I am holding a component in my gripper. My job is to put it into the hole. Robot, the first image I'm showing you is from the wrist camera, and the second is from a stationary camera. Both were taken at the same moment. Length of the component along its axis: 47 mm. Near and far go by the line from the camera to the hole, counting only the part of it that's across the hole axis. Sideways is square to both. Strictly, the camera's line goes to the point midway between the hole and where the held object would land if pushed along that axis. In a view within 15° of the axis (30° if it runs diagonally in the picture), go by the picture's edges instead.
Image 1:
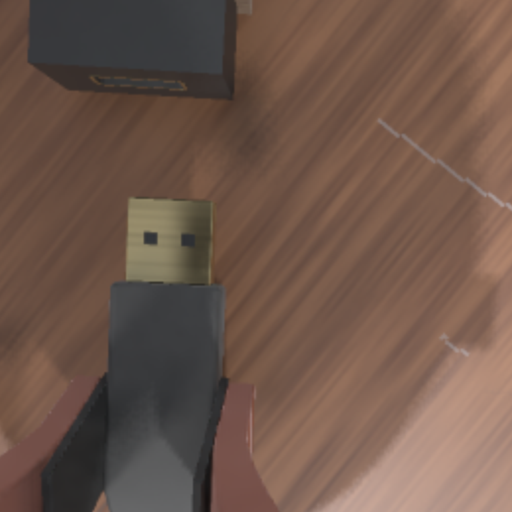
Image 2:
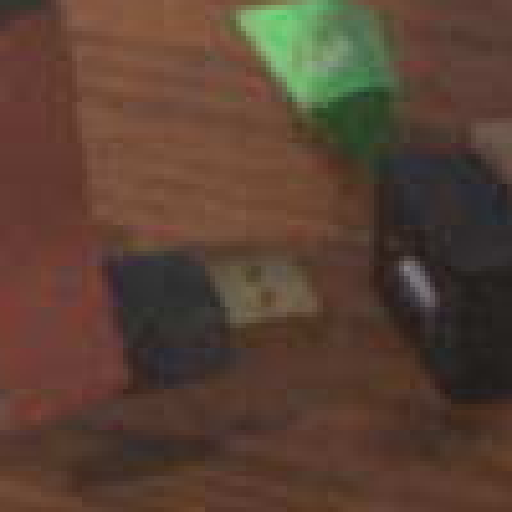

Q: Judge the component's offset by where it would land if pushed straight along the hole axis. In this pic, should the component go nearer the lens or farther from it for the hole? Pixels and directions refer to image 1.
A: Farther

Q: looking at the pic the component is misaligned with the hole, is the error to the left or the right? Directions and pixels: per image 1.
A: to the right
